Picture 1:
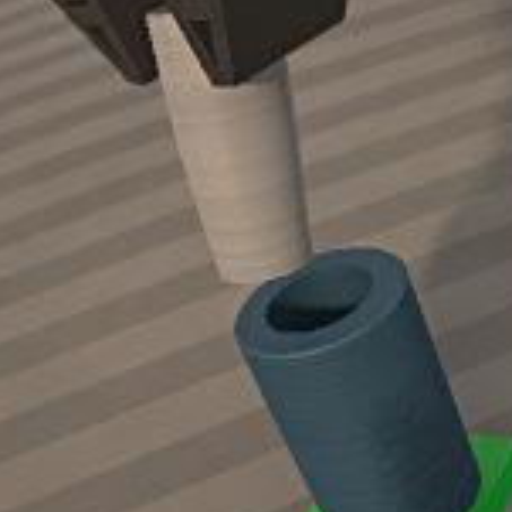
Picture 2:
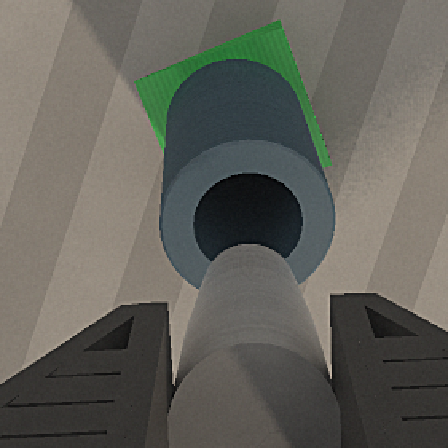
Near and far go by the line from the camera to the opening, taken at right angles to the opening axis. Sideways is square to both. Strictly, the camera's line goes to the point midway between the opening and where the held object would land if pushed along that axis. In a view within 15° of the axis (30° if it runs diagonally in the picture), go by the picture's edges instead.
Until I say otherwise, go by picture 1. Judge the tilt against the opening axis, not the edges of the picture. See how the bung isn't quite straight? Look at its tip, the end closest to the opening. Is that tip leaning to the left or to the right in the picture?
Left

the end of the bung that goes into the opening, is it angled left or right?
left

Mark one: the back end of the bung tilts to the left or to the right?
right

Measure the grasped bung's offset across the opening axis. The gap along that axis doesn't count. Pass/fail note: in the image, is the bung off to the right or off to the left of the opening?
Off to the left

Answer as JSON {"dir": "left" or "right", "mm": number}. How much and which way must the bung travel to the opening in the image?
{"dir": "right", "mm": 5}

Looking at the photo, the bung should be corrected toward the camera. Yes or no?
No

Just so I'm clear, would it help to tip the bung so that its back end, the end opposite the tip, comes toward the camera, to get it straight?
Yes
